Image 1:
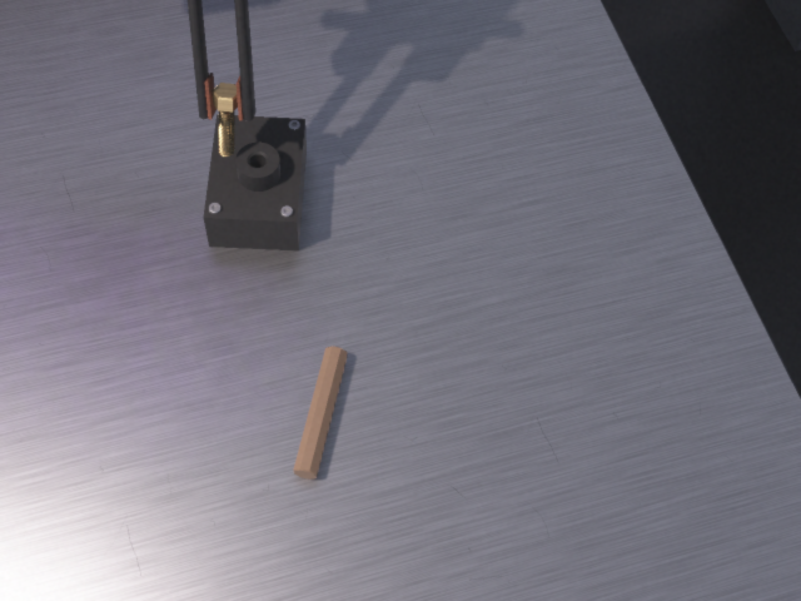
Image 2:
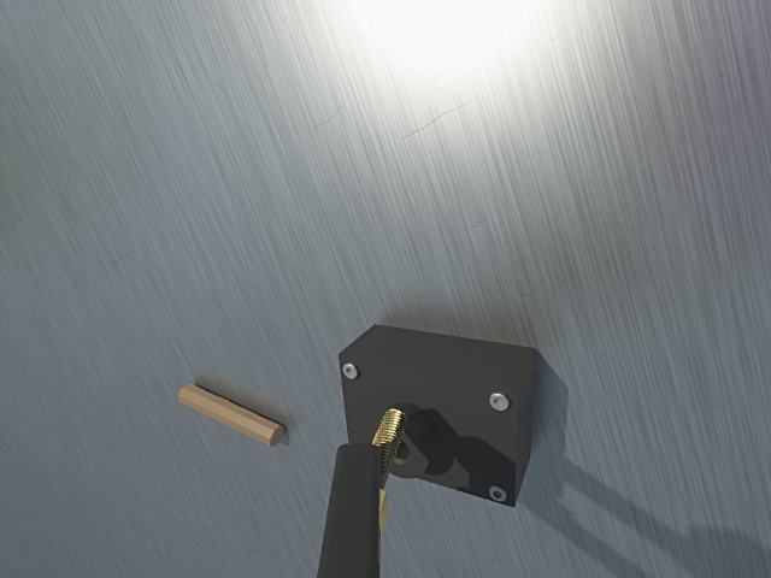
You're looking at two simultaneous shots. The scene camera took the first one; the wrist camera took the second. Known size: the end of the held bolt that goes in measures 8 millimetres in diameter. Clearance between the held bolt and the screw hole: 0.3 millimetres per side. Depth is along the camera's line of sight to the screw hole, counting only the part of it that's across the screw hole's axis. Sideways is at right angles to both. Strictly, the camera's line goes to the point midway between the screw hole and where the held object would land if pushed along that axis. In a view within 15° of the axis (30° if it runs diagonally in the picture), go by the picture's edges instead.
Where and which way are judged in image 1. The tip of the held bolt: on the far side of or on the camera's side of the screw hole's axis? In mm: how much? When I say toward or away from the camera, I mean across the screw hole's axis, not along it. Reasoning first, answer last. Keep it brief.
Image 1: tip at (226, 151), screw hole at (257, 159)
Image 2: tip at (395, 418), screw hole at (397, 451)
Let g be the gap along the axis, d the offset away from image 1's camera, and s the offset to the right in image 1
s ≈ -15.1 mm
In image 1 it looks 5.5 mm out along the axis: 0.59 g + 0.81 d + 0.02 s = 5.5
In image 2 it looks -7.9 mm out along the axis: 0.73 g - 0.45 d + 0.51 s = -7.9
Solving: g = 2.9 mm, d = 5.1 mm
=> Far side, 5.1 mm
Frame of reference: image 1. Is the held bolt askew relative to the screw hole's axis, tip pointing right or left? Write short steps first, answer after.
Tip at (226, 151)
30 mm back along its center line: (226, 106)
If it were straight, that would be at (221, 115)
The difference has a component of 6.5 px right
At about 2.06 px/mm, that's 6.5 / 2.06 = 3.2 mm
Its rear end leans asin(3.2 / 30) = 6° that way, so its tip points left
=> Left
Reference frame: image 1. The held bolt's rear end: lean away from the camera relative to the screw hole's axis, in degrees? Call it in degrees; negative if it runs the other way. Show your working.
Tip at (226, 151)
30 mm back along its center line: (226, 106)
If it were straight, that would be at (221, 115)
The difference has a component of 8.4 px away from the camera
At about 1.62 px/mm, that's 8.4 / 1.62 = 5.2 mm
Its rear end leans asin(5.2 / 30) = 10° that way, so its tip points towards the camera
=> +10
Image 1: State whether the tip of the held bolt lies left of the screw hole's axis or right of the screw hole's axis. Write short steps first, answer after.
Tip at (226, 151), screw hole at (257, 159)
Gap along the axis ≈ 2.9 mm
Pushed straight in, it lands at (227, 155)
Its miss has a component of 29.7 px left
Scale that way ≈ 1.96 px/mm
Offset = 29.7 / 1.96 = 15.2 mm
=> Left
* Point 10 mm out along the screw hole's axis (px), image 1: (256, 148)
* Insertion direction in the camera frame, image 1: [-0.05, 0.48, 0.88]
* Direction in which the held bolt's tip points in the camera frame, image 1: [-0.12, 0.63, 0.76]
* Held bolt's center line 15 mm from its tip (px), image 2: (383, 451)
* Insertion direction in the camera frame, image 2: [0.45, -0.33, 0.83]
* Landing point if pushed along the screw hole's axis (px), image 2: (399, 413)
